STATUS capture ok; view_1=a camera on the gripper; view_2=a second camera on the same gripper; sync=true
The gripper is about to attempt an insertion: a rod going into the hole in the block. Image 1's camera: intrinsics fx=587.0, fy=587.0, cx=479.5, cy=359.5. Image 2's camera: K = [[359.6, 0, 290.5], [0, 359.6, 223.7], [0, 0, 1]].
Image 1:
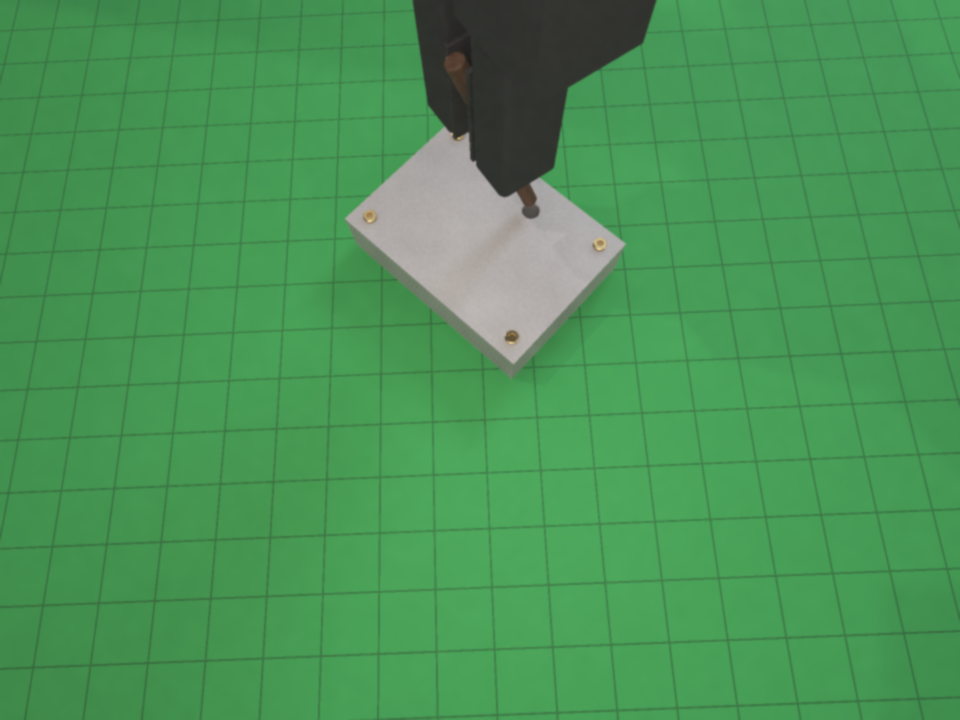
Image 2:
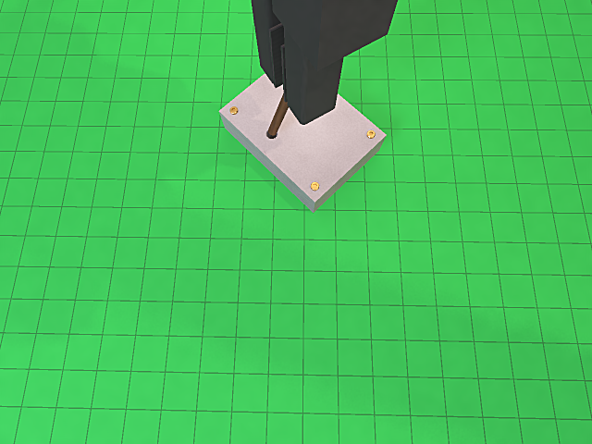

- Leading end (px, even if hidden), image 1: (530, 200)
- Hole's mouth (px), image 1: (530, 210)
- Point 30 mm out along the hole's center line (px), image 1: (538, 148)
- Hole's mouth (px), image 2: (271, 133)
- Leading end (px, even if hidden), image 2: (272, 132)
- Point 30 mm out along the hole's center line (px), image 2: (267, 96)
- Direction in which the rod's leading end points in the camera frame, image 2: [-0.29, 0.32, 0.90]
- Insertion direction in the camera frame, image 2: [0.01, 0.27, 0.96]
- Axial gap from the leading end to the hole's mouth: 3.8 mm
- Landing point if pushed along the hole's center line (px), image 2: (272, 135)
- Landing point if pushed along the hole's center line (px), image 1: (529, 207)
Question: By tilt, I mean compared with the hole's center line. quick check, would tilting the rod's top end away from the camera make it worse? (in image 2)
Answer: yes
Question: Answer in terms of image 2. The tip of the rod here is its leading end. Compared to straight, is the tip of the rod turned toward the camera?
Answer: Yes
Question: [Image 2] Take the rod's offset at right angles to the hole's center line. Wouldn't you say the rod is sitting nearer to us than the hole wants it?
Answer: Yes
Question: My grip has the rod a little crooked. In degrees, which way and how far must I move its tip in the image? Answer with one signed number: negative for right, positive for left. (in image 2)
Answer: -18.0°
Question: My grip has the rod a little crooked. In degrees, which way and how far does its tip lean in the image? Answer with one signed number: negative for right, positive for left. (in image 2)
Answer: 18.0°
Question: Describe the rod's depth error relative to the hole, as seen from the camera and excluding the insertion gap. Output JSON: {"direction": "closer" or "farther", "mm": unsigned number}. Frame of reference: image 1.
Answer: {"direction": "farther", "mm": 1.1}
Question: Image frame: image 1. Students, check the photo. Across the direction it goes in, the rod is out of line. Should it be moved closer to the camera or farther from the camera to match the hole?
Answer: Closer
